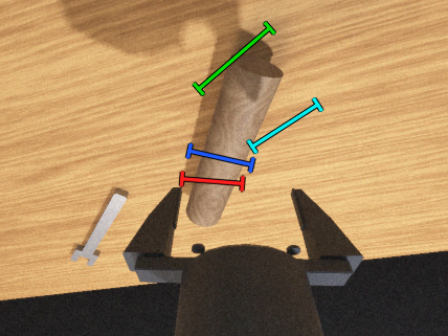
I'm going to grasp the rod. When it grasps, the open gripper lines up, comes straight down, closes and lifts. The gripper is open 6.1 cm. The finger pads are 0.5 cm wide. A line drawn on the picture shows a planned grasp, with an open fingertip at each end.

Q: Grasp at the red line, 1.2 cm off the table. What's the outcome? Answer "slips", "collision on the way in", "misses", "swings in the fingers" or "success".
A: success
